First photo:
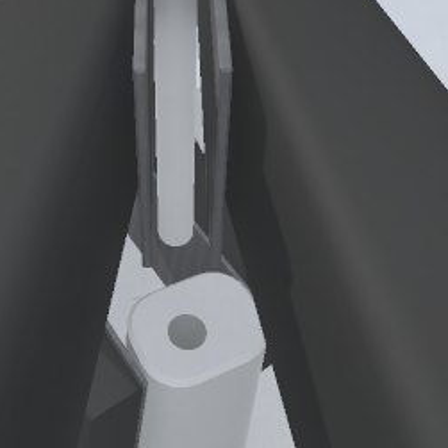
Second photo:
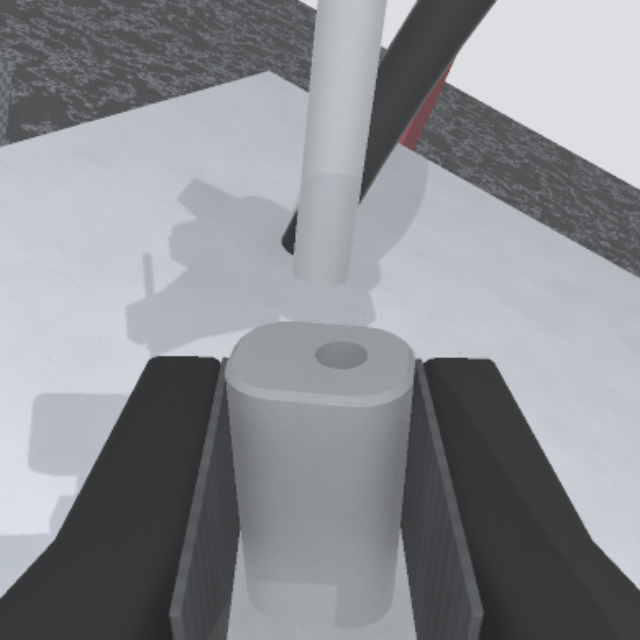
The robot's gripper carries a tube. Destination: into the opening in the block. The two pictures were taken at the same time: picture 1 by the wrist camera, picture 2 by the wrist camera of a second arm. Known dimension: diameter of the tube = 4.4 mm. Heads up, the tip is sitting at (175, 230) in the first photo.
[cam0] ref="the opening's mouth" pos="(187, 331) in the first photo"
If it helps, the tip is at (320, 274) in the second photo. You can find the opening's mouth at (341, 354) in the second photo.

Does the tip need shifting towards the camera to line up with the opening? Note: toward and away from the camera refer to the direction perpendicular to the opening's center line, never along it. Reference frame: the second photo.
No
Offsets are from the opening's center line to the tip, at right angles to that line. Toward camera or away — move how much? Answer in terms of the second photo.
6.6 mm away from the camera.
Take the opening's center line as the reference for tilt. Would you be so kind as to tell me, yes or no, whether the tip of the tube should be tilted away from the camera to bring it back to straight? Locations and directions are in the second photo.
Yes
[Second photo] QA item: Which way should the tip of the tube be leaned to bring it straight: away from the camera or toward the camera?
The tip should be leaned 3° away from the camera.
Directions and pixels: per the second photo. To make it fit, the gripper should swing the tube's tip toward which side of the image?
Right
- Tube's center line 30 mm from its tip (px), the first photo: (175, 65)
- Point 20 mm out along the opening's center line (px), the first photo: (199, 226)
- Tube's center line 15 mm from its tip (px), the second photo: (345, 60)
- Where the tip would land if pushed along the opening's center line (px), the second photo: (320, 393)
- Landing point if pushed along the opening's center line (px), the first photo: (170, 286)
